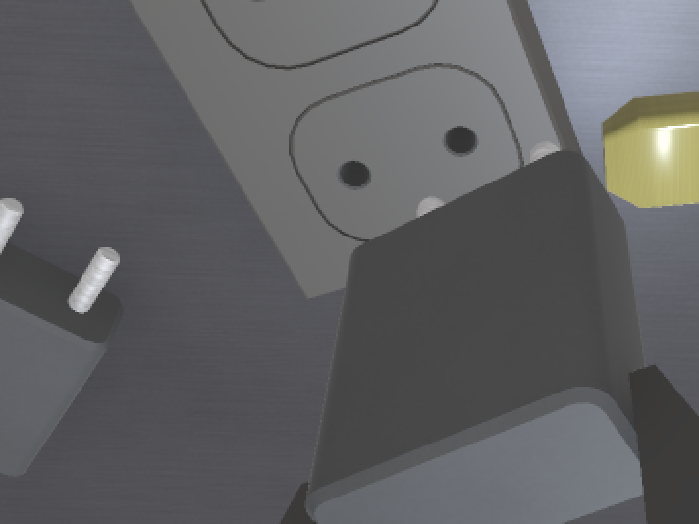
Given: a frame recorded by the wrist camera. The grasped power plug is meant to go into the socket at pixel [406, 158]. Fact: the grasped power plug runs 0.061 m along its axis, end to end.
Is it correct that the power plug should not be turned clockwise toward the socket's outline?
No

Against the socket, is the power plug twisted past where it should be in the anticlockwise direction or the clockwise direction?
anticlockwise

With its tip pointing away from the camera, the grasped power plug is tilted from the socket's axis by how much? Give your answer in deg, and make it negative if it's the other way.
0

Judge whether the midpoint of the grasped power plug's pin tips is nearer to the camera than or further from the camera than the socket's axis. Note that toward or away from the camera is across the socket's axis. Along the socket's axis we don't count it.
Nearer

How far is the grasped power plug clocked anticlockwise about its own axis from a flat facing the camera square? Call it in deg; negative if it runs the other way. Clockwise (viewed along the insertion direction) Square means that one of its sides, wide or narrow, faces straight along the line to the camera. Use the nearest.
31

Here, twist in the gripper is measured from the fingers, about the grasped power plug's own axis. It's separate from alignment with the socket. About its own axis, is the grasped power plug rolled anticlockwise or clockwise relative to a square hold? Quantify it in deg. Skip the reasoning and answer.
Anticlockwise, 5 deg

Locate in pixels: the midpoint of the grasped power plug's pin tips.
x=487, y=181

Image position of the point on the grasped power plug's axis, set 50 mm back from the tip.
x=481, y=422

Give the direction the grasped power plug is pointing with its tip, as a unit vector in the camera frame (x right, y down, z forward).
[0.01, -0.64, 0.77]

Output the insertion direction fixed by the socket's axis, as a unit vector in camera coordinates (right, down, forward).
[0.01, -0.64, 0.77]

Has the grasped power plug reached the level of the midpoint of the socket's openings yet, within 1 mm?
No

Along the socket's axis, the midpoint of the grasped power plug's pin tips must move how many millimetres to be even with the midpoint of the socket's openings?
19.9 mm

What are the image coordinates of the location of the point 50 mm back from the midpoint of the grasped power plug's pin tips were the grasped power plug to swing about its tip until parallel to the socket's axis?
x=484, y=421

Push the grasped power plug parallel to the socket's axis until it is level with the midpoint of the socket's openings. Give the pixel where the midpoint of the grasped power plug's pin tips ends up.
x=488, y=114
